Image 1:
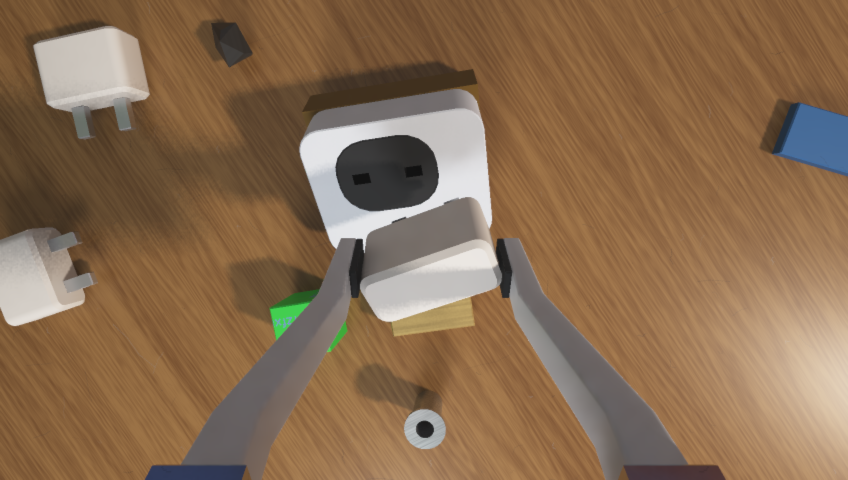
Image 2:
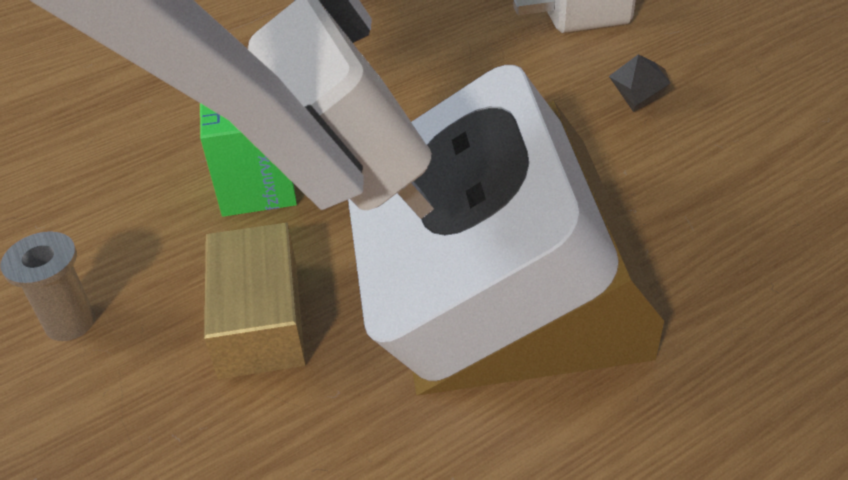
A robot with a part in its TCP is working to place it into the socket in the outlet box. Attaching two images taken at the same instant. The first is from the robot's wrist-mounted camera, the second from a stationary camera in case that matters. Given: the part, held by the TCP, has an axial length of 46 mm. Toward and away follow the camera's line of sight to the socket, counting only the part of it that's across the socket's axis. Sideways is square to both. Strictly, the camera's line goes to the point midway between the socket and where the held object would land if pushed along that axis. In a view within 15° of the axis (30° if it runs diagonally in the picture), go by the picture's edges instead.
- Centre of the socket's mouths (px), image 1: [387, 175]
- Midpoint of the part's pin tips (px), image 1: [426, 212]
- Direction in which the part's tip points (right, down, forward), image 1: [-0.03, -0.55, 0.84]
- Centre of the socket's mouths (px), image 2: [467, 168]
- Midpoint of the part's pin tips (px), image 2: [408, 183]
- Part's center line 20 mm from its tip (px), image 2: [363, 132]
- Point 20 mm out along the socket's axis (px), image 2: [426, 121]
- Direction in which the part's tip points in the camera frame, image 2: [0.51, 0.55, 0.67]
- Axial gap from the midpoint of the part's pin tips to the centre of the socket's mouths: 17.7 mm
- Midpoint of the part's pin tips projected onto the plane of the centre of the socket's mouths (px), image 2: [447, 222]
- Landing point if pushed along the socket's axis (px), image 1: [425, 189]
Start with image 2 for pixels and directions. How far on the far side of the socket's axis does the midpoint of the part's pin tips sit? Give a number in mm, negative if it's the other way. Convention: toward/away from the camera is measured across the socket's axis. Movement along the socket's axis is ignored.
-10.8
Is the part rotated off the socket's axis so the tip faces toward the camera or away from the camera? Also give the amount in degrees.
Away, 3°
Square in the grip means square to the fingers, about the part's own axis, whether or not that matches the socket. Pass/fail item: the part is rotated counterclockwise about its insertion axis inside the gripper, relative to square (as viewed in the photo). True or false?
True
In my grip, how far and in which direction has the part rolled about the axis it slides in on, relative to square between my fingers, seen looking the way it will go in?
22° counterclockwise
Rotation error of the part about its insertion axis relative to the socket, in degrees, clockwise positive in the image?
-13
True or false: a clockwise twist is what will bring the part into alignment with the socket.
True
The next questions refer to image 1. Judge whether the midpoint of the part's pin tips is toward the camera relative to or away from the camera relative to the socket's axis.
Away
